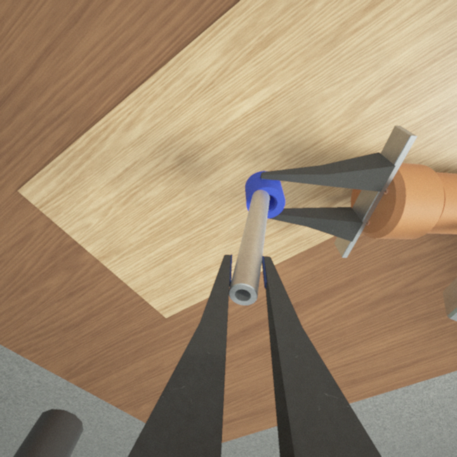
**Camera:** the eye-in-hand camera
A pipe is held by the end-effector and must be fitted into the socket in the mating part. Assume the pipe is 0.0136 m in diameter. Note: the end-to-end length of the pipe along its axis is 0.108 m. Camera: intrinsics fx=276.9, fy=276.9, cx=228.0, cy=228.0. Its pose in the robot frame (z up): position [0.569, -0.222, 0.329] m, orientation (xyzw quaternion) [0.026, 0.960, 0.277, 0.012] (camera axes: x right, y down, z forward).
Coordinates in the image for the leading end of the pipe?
[260, 197]

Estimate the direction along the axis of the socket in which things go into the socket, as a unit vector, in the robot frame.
[0.00, -0.15, -0.99]

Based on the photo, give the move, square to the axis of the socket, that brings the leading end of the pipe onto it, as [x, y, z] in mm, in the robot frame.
[-4.3, 7.3, -1.1]

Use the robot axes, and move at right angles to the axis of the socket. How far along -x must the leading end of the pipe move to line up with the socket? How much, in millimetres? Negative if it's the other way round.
4

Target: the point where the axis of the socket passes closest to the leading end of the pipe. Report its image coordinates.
[265, 205]

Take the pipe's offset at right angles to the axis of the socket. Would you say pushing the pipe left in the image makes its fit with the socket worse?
Yes

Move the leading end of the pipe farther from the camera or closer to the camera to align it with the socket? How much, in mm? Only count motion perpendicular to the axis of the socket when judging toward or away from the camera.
8 mm farther

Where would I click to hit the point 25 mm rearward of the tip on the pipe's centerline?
[258, 212]

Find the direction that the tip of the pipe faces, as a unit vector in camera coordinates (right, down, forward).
[0.18, -0.51, 0.84]

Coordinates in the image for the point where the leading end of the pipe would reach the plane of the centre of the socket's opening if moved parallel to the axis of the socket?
[260, 196]

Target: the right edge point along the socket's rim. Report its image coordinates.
[275, 202]

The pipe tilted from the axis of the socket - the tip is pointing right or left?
Right

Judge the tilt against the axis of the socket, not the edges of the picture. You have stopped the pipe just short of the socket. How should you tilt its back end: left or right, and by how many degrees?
Right, 8°

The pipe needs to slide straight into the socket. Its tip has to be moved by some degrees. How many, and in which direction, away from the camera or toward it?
12 degrees, toward the camera.

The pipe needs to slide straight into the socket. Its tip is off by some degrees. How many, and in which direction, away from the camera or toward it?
12 degrees, away from the camera.

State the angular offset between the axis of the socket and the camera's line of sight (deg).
37

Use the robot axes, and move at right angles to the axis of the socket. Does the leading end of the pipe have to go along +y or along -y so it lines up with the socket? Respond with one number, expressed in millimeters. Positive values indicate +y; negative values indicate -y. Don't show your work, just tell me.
7
